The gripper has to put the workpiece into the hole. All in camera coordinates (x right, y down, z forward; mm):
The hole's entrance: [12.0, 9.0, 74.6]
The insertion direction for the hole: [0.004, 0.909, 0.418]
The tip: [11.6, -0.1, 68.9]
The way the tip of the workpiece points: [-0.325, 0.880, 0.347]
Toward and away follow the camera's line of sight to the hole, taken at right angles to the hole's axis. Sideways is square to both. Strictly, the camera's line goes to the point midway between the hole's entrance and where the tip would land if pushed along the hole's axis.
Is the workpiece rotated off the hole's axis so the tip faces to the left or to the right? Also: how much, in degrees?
left, 18°
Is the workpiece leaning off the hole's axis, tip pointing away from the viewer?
no
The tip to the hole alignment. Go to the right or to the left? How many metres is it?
0.000 m
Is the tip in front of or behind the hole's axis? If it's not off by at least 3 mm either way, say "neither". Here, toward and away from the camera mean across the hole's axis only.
neither
